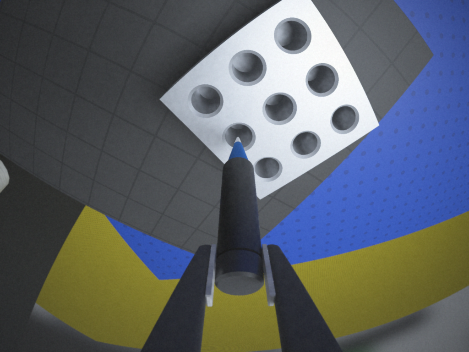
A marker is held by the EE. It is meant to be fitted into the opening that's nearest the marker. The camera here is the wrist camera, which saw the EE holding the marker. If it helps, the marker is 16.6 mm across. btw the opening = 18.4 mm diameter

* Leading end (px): (237, 138)
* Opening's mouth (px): (238, 137)
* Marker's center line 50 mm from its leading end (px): (238, 185)
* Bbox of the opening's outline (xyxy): [225, 125, 252, 149]
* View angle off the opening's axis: 27°
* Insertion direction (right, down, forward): [0.00, -0.59, 0.81]
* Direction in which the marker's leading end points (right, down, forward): [0.01, -0.59, 0.81]
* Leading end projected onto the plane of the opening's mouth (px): (237, 137)
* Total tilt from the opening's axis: 0°
